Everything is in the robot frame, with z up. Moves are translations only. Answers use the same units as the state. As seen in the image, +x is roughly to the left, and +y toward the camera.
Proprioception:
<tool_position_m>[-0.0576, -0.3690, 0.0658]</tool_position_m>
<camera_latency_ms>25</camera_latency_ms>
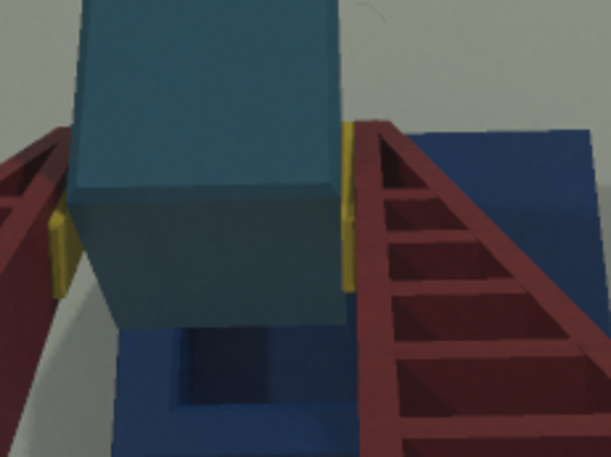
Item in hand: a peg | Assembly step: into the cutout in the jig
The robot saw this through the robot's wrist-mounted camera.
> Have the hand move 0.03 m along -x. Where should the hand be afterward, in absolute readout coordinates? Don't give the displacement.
[-0.0876, -0.3690, 0.0658]
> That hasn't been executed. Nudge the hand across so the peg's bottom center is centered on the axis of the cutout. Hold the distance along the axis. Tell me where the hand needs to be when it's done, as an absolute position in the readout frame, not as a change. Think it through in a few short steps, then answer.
Now at [-0.0576, -0.3690, 0.0658]
Move by [-0.0049, 0.0010, 0.0000]
x: -0.0576 - 0.0049 = -0.0625
y: -0.3690 + 0.0010 = -0.3680
z: 0.0658 + 0.0000 = 0.0658
Answer: [-0.0625, -0.3680, 0.0658]
